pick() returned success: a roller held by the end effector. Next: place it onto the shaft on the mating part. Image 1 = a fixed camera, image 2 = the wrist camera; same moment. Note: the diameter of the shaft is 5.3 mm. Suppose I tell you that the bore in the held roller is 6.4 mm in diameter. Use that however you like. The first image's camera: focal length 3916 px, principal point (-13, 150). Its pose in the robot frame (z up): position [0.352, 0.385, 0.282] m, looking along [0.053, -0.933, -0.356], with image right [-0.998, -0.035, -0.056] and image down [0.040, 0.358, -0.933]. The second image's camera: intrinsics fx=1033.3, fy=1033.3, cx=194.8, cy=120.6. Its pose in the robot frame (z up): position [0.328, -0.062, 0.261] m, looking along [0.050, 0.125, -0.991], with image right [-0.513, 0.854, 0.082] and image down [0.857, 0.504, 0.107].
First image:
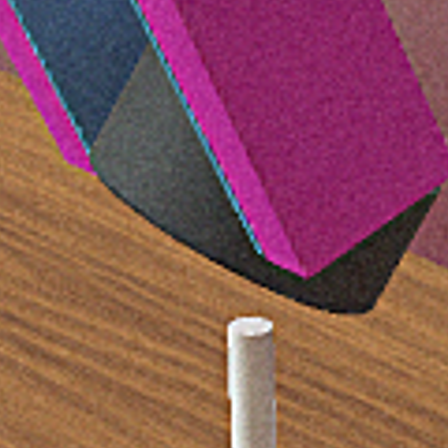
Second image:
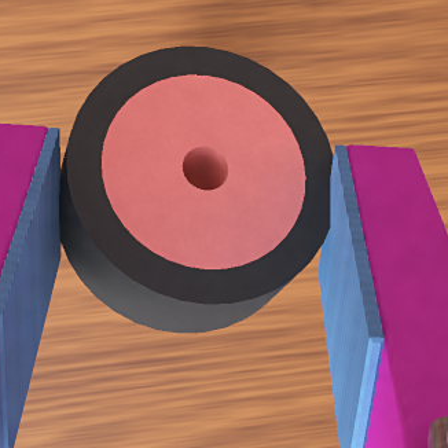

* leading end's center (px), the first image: (227, 235)
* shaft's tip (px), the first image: (250, 326)
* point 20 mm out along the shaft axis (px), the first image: (244, 166)
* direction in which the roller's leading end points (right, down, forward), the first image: [-0.47, 0.86, 0.20]
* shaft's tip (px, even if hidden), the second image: (195, 192)
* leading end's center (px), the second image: (180, 210)
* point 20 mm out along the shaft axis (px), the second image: (206, 217)
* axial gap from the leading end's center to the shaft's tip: 10.6 mm
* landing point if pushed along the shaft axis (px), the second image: (175, 197)
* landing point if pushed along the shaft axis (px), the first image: (231, 319)

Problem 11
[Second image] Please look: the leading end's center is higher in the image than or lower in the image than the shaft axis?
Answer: lower

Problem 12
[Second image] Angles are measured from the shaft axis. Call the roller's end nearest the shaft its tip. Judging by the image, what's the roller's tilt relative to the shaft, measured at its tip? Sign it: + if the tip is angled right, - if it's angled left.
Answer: -8°

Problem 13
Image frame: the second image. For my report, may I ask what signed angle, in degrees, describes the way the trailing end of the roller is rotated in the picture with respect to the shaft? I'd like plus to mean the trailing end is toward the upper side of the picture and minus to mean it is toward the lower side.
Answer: +30°

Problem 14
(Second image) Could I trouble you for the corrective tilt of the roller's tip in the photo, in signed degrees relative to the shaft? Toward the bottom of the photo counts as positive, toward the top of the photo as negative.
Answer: -30°

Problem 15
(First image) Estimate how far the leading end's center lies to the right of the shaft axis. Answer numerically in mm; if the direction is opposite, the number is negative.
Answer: -2.2
